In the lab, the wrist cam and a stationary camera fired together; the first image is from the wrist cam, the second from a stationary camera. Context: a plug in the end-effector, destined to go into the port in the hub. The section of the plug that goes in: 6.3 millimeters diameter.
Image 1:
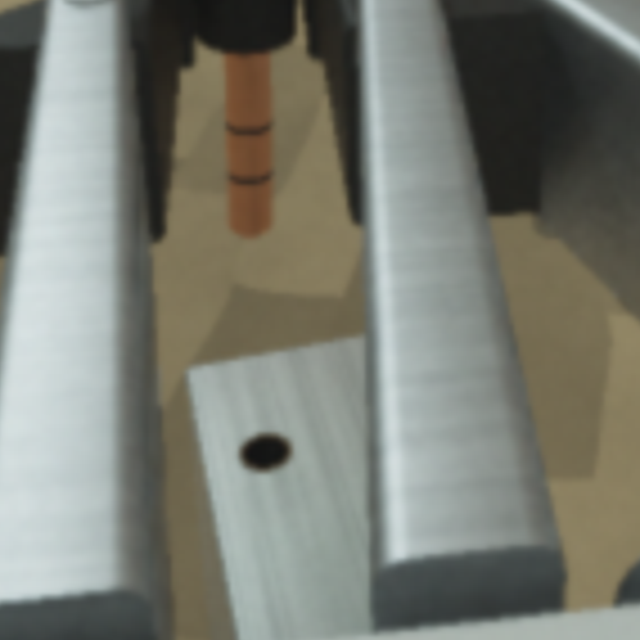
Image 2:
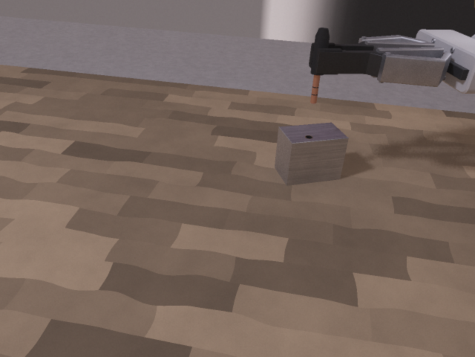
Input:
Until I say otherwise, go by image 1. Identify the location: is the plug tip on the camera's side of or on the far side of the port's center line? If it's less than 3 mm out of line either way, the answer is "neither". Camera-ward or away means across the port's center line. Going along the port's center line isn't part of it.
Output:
neither

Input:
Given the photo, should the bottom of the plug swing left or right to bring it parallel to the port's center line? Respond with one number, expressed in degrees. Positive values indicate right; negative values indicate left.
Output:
2
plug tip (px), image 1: (250, 229)
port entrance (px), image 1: (265, 452)
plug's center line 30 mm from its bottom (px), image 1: (247, 34)
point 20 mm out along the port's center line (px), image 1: (258, 340)
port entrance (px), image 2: (308, 137)
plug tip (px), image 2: (313, 103)
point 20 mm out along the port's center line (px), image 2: (311, 119)
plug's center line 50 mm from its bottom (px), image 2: (320, 52)
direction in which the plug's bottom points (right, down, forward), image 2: [-0.04, 0.86, 0.51]
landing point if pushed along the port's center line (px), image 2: (308, 137)
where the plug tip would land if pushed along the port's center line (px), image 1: (265, 448)

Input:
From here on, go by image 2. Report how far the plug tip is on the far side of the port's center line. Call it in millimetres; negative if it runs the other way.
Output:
-0.2
